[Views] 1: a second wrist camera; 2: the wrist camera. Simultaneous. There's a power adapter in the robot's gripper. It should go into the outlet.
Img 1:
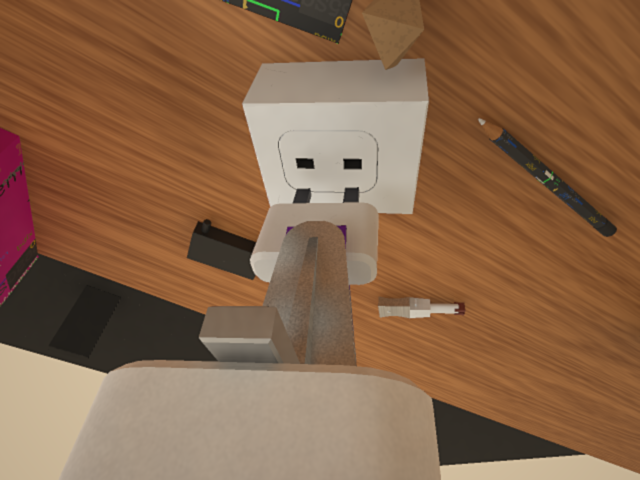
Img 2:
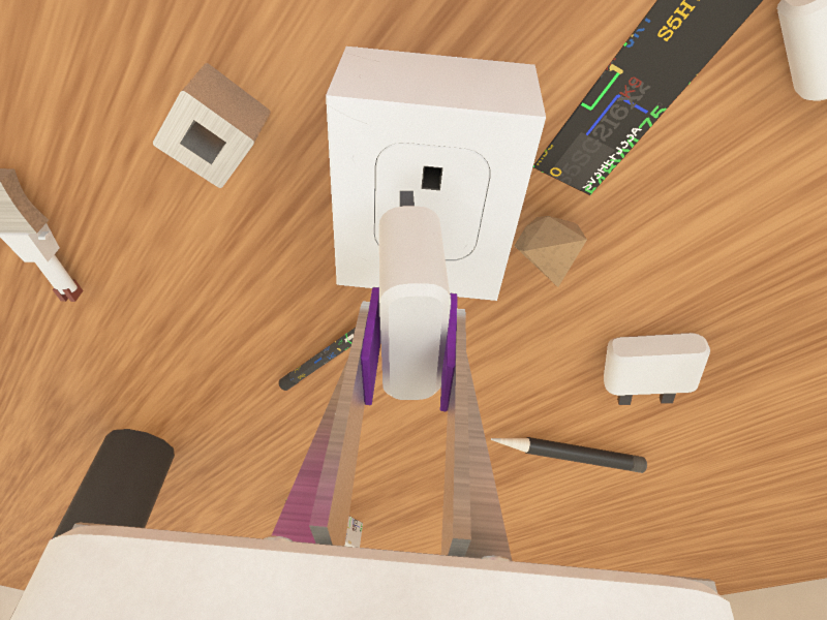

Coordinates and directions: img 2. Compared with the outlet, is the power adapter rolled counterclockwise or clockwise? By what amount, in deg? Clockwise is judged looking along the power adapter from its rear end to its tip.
counterclockwise, 3°
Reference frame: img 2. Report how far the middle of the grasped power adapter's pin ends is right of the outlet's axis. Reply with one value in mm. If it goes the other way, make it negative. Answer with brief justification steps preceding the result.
Tip at [405, 227], outlet at [428, 207]
Gap along the axis ≈ 11.0 mm
Pushed straight in, it lands at [408, 206]
Its miss has a component of 20.2 px left
Scale that way ≈ 3.06 px/mm
Offset = 20.2 / 3.06 = 6.6 mm
=> -6.6
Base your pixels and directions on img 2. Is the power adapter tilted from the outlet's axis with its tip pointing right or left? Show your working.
Tip at [405, 227]
30 mm back along its center line: [410, 297]
If it were straight, that would be at [396, 295]
The difference has a component of 13.6 px right
At about 3.64 px/mm, that's 13.6 / 3.64 = 3.7 mm
Its rear end leans asin(3.7 / 30) = 7° that way, so its tip points left
=> left
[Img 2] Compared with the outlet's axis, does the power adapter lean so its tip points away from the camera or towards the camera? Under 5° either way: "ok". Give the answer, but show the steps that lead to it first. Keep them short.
If it were straight, the power adapter would be seen about 38° from end-on
It's seen about 39° from end-on
Its rear end leans 39 - 38 = 1° away from the camera, so its tip points towards the camera
=> ok
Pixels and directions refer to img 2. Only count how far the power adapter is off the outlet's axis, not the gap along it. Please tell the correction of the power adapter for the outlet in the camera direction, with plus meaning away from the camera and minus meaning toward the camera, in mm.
-0.7 mm
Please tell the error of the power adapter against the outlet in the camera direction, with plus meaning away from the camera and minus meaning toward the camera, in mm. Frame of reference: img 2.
+0.7 mm
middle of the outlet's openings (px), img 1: [328, 163]
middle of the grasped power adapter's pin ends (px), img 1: [328, 190]
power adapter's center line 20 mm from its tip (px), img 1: [322, 219]
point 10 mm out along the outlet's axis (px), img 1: [325, 178]
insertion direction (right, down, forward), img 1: [0.13, -0.77, 0.63]
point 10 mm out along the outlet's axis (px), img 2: [427, 226]
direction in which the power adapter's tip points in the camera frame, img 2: [-0.05, -0.74, 0.67]
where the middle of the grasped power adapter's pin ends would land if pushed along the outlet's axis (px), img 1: [330, 175]
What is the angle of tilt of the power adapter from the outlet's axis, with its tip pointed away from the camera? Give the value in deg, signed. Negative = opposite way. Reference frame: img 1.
+7
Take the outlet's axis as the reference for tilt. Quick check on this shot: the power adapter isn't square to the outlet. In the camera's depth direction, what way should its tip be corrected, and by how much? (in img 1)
Toward the camera, 7°
